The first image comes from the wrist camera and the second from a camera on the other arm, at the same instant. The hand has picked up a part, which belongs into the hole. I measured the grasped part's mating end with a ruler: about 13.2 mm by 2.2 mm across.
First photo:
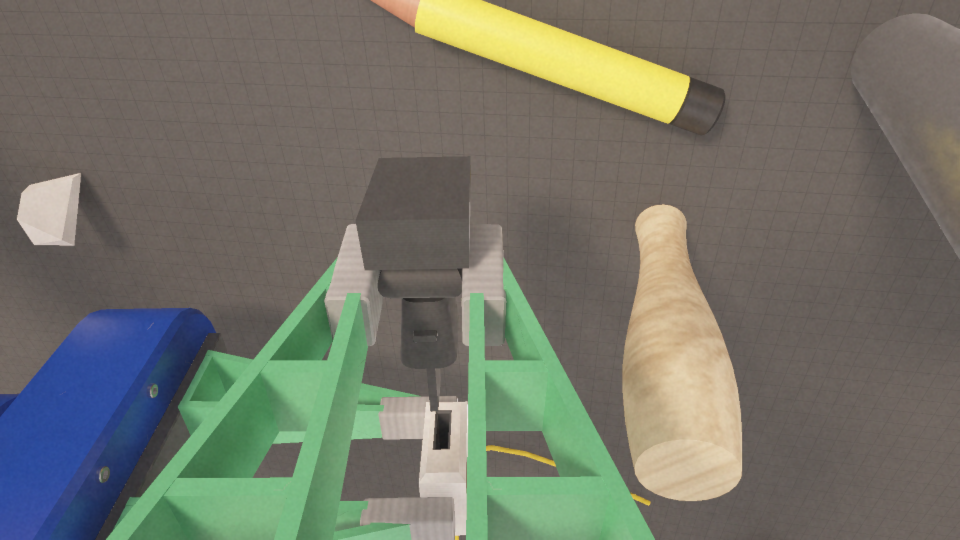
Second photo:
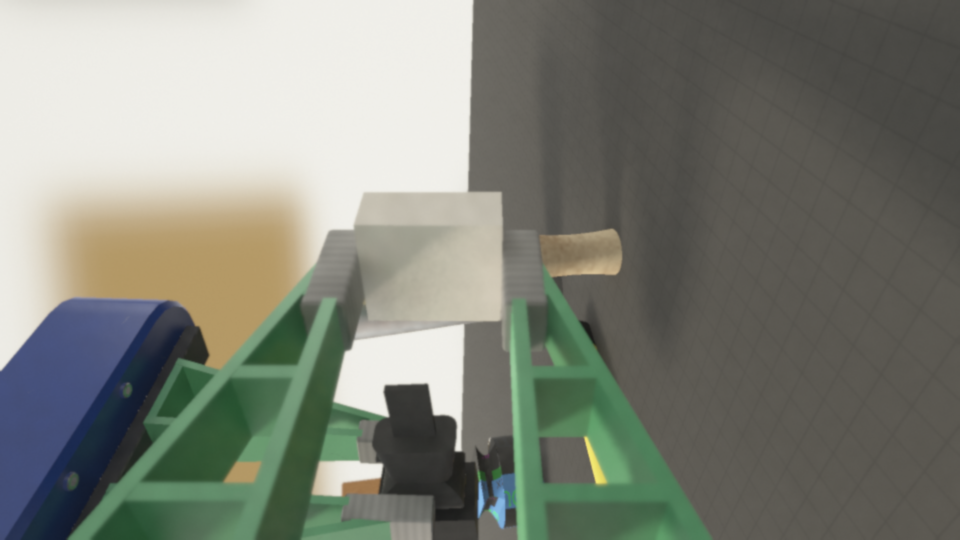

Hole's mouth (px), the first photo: (442, 429)
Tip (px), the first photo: (435, 395)
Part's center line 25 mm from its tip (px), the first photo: (430, 325)
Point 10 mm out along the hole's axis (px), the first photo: (441, 408)
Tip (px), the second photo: (405, 386)
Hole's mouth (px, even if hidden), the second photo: (446, 309)
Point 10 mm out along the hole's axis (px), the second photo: (447, 337)
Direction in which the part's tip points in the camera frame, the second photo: [-0.06, -0.80, -0.60]
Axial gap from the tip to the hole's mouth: 29.9 mm
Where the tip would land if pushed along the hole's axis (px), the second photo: (396, 309)
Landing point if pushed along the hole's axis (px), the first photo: (440, 462)

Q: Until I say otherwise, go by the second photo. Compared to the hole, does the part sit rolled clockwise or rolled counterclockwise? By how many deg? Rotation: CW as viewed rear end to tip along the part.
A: 0 degrees

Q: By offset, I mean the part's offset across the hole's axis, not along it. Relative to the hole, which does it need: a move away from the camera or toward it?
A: toward

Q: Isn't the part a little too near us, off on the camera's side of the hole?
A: No

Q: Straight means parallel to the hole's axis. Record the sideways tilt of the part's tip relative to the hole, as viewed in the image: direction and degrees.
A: Left, 3°

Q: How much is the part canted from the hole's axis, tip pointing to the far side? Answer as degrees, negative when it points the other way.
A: +1

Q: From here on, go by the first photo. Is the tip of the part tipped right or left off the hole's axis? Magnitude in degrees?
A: 0 degrees

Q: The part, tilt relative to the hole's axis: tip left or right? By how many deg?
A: 0 degrees
